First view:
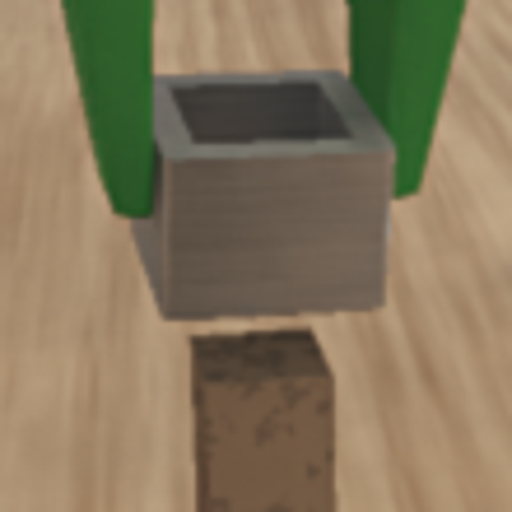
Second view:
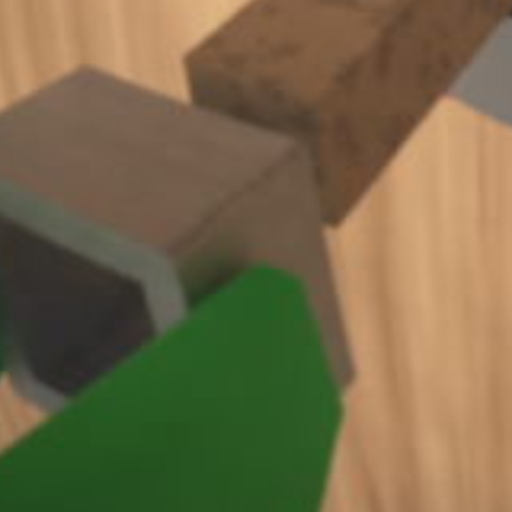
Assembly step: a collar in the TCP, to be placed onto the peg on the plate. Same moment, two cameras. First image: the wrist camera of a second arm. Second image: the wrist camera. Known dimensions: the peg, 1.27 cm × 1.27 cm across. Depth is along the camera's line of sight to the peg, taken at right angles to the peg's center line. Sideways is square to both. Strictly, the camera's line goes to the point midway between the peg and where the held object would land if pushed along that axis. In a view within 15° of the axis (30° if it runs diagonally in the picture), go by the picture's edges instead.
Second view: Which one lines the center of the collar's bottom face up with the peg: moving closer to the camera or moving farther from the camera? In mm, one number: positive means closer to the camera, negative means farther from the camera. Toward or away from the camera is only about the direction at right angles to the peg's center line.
+1.9
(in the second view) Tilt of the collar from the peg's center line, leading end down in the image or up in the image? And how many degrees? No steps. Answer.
down, 5°
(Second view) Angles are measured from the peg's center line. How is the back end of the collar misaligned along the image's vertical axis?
Tilted up
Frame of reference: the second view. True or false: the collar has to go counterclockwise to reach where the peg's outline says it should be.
False.
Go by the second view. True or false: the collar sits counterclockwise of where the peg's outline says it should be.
True.
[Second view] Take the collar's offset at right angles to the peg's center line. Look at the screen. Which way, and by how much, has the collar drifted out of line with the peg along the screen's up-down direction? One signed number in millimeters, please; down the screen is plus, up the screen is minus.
+1.8 mm
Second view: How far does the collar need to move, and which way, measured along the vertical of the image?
1.8 mm toward the top
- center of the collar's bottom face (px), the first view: [253, 268]
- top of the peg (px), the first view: [260, 355]
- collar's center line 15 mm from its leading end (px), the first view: [258, 128]
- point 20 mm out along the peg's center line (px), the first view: [256, 165]
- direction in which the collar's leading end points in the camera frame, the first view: [-0.09, 0.96, 0.26]
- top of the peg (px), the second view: [258, 145]
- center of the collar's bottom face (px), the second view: [213, 226]
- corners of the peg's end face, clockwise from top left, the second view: [182, 56], [314, 101], [337, 229], [208, 183]
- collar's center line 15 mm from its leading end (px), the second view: [96, 323]
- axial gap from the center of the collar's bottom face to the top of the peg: 8.4 mm
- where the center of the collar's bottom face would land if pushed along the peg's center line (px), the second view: [264, 171]
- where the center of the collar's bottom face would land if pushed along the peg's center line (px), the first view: [254, 345]
